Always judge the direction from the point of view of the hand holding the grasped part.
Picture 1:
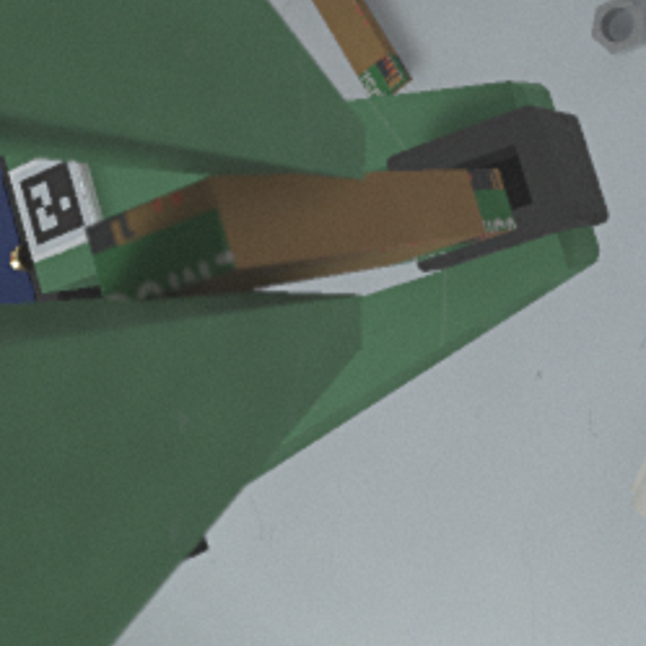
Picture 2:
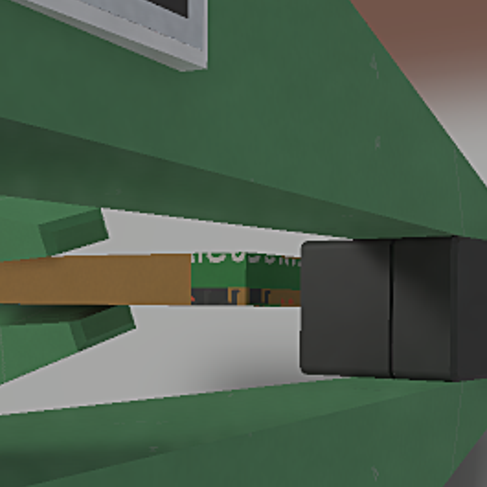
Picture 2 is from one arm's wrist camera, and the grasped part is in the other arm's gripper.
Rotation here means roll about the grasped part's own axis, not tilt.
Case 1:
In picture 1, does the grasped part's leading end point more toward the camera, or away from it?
away
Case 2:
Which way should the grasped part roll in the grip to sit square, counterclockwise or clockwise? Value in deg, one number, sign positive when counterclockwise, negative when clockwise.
-19
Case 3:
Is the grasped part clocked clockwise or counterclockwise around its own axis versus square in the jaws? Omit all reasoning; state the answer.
counterclockwise
